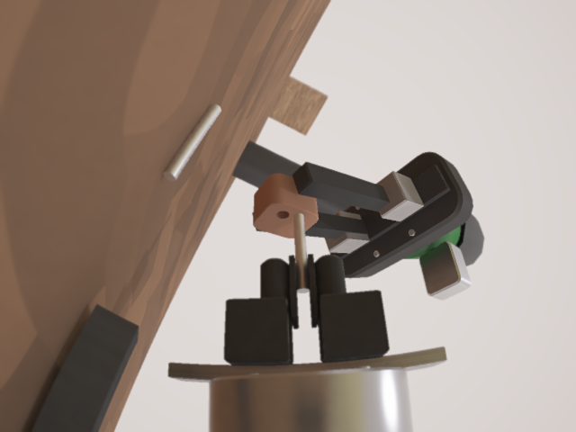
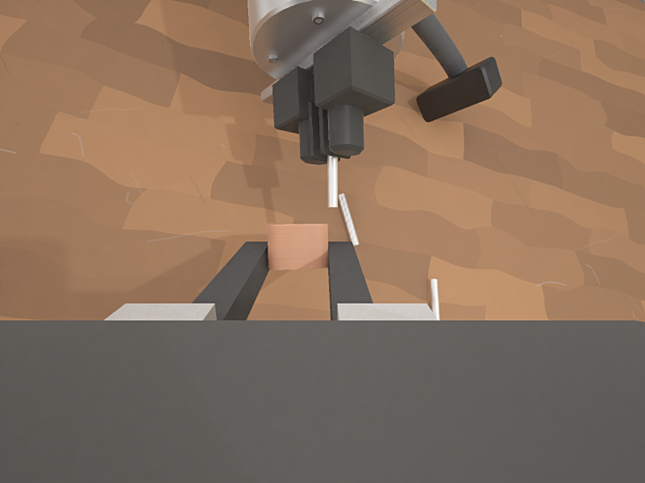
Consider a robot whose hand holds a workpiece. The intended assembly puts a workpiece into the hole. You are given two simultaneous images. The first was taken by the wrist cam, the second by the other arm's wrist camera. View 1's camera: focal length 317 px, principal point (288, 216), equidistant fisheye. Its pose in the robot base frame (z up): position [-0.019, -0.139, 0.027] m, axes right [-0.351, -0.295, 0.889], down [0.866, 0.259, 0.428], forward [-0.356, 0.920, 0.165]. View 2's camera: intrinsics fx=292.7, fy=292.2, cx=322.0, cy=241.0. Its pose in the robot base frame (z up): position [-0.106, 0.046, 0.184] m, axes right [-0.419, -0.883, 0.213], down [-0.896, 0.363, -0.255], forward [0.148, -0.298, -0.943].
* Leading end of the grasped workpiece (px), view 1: (298, 216)
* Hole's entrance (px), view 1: (282, 214)
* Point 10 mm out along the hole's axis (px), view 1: (283, 231)
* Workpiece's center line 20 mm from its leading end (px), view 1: (300, 254)
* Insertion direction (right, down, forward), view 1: [-0.03, -0.81, 0.58]
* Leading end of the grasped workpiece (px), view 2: (332, 207)
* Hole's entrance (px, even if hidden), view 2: (308, 224)
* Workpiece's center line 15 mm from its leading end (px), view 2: (332, 176)
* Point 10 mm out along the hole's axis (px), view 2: (307, 204)
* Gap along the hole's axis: 8.3 mm
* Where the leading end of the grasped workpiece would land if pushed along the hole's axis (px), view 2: (333, 224)
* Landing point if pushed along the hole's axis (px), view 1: (297, 202)
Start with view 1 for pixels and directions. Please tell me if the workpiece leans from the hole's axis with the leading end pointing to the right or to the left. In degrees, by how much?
0 degrees
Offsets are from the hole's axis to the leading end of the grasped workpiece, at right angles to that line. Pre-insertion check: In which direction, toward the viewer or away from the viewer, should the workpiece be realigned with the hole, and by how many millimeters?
Away from the viewer, 9.8 mm
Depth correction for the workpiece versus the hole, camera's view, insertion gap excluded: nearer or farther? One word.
farther
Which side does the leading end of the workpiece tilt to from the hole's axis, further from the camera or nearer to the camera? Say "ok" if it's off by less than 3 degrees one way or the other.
ok
